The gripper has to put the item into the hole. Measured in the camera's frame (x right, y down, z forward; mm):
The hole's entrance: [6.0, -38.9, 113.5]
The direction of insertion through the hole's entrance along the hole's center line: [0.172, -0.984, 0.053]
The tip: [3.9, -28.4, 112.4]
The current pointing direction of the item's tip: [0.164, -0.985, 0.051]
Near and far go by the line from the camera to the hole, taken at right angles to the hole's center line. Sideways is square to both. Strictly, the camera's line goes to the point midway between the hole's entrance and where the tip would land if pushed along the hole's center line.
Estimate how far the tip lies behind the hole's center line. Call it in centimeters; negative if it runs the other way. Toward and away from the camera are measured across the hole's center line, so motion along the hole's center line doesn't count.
-0.05

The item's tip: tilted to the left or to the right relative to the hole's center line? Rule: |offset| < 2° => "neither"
neither

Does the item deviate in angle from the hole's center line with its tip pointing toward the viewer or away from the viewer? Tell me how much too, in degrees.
0°
